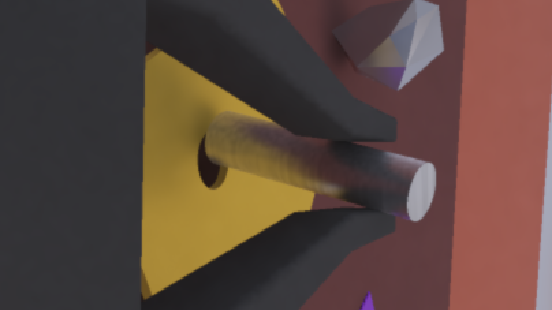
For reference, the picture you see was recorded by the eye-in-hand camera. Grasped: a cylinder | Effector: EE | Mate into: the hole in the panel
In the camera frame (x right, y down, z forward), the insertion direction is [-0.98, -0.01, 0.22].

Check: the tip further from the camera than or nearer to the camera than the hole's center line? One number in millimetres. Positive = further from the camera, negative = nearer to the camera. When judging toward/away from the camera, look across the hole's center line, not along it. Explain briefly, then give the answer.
Tip at x=224, y=137, hole at x=213, y=159
Gap along the axis ≈ 3.6 mm
Pushed straight in, it lands at x=208, y=137
Its miss has a component of 5.0 px nearer to the camera
Scale that way ≈ 2.45 px/mm
Offset = 5.0 / 2.45 = 2.0 mm
So: -2.0

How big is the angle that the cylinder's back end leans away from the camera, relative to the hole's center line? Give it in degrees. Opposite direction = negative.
-9

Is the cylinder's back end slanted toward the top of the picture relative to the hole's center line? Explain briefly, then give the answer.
Tip at x=224, y=137
30 mm back along its center line: x=343, y=170
If it were straight, that would be at x=356, y=138
The difference has a component of 31.9 px toward the bottom of the picture
At about 4.9 px/mm, that's 31.9 / 4.9 = 6.5 mm
Its back end leans asin(6.5 / 30) = 13° that way, so its tip points toward the top of the picture
So: no
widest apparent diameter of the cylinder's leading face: 55 px
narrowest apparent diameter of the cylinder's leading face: 35 px
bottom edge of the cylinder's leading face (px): x=219, y=164
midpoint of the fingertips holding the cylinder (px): x=367, y=174
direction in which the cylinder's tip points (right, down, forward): [-0.91, -0.23, 0.35]
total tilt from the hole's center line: 15 degrees
